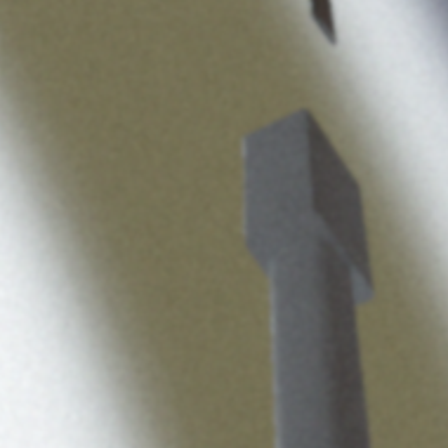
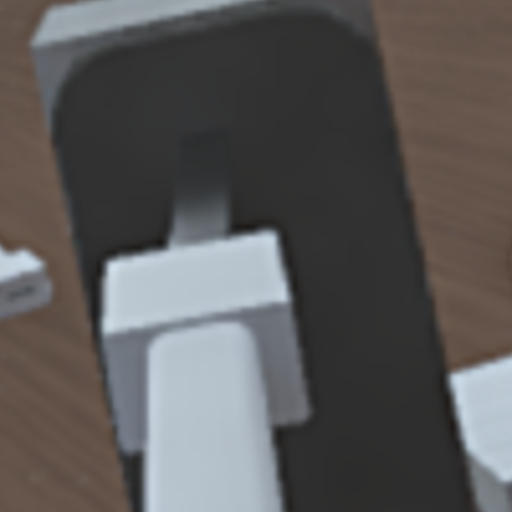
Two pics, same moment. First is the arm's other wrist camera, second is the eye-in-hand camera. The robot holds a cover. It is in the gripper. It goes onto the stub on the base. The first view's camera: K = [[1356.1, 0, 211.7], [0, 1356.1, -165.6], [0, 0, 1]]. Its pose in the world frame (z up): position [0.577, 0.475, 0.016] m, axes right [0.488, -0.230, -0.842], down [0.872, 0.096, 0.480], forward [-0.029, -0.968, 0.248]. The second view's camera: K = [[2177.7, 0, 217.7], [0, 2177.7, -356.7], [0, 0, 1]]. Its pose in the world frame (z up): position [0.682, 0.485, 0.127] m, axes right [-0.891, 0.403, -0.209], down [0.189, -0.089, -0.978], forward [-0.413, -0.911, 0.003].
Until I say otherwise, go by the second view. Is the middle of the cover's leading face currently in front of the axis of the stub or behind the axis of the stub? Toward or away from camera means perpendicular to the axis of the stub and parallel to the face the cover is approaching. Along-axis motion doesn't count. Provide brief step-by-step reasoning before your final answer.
The second view: leading end at (199, 299), stub at (199, 266)
The first view: leading end at (302, 161), stub at (324, 31)
Let g be the gap along the axis, d the offset away from the second view's camera, and s the offset to the right in the second view
s ≈ 0.2 mm
In the second view it looks 2.8 mm out along the axis: 0.27 g + 0.96 d = 2.8
In the first view it looks 16.5 mm out along the axis: 0.58 g - 0.15 d - 0.8 s = 16.5
Solving: g = 27.5 mm, d = -4.8 mm
Answer: in front
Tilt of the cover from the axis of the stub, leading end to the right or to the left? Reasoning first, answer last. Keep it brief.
Leading end at (199, 299)
30 mm back along its center line: (209, 423)
If it were straight, that would be at (195, 419)
The difference has a component of 14.4 px to the right
At about 13.44 px/mm, that's 14.4 / 13.44 = 1.1 mm
Its back end leans asin(1.1 / 30) = 2° that way, so its leading end points to the left
Answer: left
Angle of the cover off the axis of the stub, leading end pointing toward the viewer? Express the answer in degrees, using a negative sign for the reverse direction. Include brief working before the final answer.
If it were straight, the cover would be seen about 17° from end-on
It's seen about 17° from end-on
Its back end leans 17 - 17 = 0°
Answer: 0
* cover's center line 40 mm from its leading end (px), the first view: (320, 406)
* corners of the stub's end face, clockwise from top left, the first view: (309, 17), (316, 14), (338, 44), (331, 47)
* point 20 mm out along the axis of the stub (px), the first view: (334, 116)
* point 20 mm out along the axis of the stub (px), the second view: (196, 327)
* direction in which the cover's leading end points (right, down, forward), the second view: [-0.03, -0.01, 1.00]
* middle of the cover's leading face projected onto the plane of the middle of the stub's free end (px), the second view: (202, 217)
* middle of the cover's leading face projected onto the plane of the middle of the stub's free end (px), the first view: (292, 38)
